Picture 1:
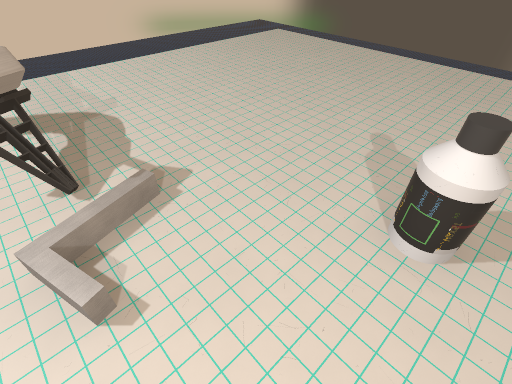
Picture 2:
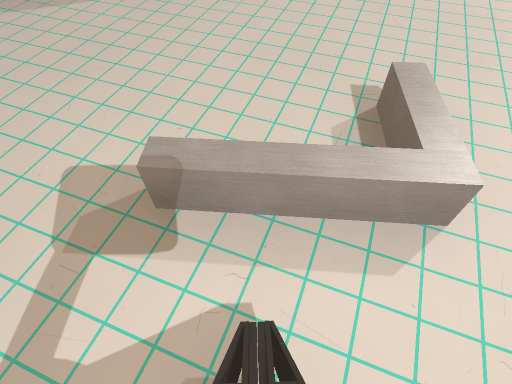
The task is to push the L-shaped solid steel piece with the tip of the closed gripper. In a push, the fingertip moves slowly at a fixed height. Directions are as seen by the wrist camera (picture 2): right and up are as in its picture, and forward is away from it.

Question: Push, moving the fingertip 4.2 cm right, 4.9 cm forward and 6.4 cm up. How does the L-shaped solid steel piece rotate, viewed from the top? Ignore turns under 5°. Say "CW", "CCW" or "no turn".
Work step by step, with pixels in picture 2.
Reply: The push goes from [257, 337] to [342, 159].
In picture 2, it goes mostly up.
The center of mass is at [342, 160]. Projected to the push's height, it's at [341, 164].
The push's line passes through the center of mass.
Pushing up, through the center of mass, slides it with almost no turn.
Answer: no turn
